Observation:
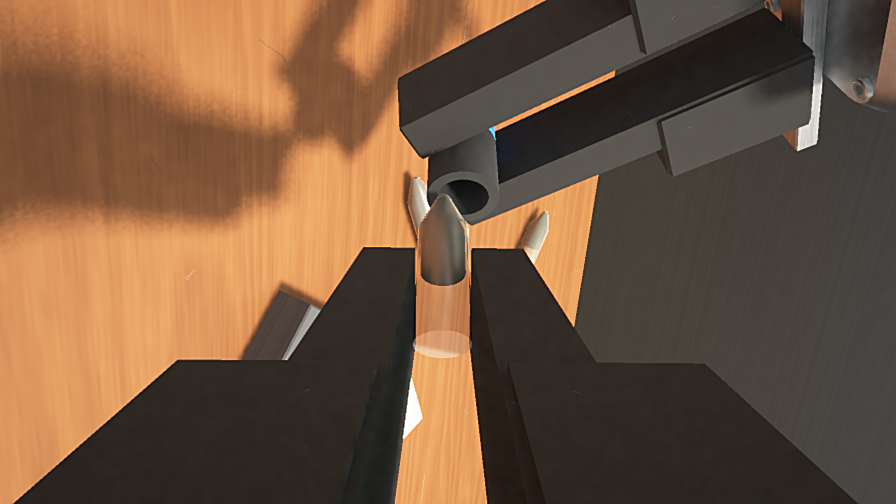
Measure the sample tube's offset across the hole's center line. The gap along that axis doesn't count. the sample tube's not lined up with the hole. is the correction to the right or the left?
to the right
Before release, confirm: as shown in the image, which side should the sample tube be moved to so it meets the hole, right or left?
Right
